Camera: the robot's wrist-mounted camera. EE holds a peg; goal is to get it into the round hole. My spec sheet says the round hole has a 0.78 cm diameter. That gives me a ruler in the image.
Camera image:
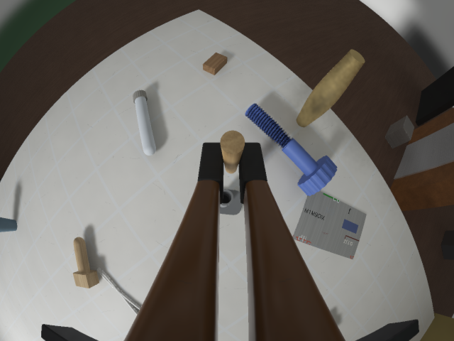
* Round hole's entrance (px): (225, 197)
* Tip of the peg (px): (231, 167)
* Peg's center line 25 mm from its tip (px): (231, 160)
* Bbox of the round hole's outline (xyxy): [218, 191, 231, 203]
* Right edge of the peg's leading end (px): (236, 167)
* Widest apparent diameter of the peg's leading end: 12 px
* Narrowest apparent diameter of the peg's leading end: 12 px
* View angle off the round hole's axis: 5°
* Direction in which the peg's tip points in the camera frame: [0.01, 0.11, 0.99]
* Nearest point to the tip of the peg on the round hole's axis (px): (226, 195)
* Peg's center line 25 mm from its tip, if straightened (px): (235, 154)
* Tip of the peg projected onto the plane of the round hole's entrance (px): (229, 172)

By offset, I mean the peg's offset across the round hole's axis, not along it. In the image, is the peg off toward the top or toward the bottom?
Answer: Top

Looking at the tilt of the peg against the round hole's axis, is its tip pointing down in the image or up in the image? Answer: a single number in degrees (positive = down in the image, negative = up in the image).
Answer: -6

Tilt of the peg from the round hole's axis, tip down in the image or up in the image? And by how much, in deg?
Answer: 6° up
